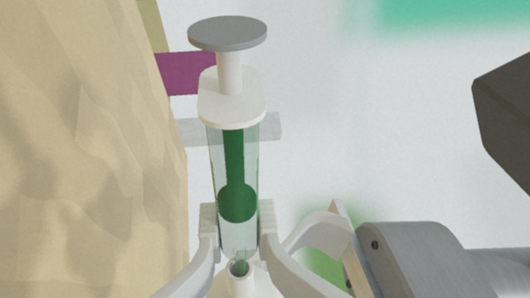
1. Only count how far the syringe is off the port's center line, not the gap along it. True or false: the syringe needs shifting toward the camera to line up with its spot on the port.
False
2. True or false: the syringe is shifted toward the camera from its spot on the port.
True
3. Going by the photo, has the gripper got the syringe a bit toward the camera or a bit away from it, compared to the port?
A bit toward the camera, 1.2 mm.
